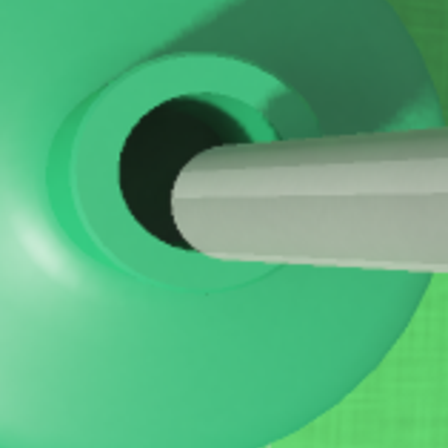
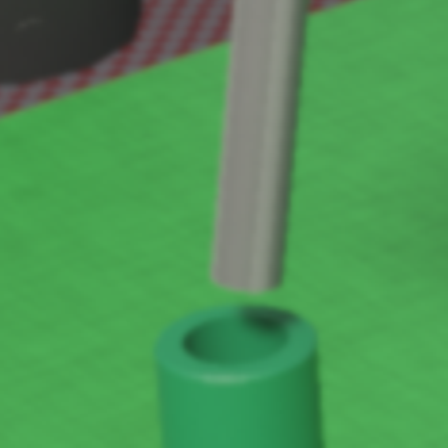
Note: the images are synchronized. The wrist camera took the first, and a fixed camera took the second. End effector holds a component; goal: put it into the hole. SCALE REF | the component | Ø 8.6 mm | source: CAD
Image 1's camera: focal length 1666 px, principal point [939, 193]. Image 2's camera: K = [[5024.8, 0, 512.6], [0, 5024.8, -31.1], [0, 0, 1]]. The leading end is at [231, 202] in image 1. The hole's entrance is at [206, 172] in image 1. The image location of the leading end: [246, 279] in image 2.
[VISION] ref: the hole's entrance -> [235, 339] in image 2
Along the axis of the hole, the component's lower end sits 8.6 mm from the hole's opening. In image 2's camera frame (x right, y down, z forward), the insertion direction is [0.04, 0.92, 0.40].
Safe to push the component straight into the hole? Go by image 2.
No. Swing the component's back end 9° left and 7° toward the camera, pivoting on its leading end. Move the component 2 mm left and 2 mm away from the camera. Then push it straight in.
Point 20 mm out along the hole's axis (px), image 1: [247, 169]
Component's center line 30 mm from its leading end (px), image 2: [269, 34]
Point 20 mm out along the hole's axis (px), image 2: [224, 186]
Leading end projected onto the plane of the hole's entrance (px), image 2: [251, 344]
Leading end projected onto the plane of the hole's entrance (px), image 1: [214, 202]
